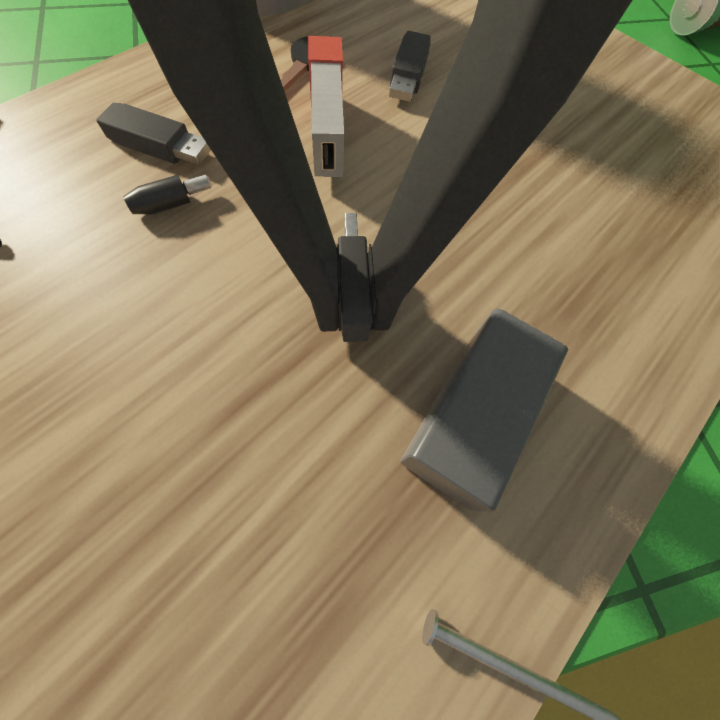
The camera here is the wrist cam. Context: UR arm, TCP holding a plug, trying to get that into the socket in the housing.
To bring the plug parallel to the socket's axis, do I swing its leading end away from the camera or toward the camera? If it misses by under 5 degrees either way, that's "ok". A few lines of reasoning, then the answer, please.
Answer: If it were straight, the plug would be seen about 48° from end-on
It's seen about 48° from end-on
Its back end leans 48 - 48 = 0°
Answer: ok
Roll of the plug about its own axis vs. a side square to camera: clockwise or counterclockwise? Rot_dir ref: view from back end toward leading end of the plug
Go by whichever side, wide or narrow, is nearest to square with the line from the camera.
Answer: clockwise
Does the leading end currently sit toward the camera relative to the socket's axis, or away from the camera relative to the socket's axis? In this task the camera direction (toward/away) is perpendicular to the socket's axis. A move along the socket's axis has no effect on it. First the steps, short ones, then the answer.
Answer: Leading end at x=350, y=223, socket at x=328, y=156
Gap along the axis ≈ 34.2 mm
Pushed straight in, it lands at x=346, y=160
Its miss has a component of 4.0 px away from the camera
Scale that way ≈ 2.1 px/mm
Offset = 4.0 / 2.1 = 1.9 mm
Answer: away
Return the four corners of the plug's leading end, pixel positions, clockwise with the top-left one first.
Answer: x=344, y=212, x=356, y=212, x=355, y=234, x=344, y=234
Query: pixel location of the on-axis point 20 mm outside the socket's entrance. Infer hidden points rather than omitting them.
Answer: x=329, y=192
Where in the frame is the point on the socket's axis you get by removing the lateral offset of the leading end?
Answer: x=330, y=220
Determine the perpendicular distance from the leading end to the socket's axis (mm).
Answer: 7.8 mm
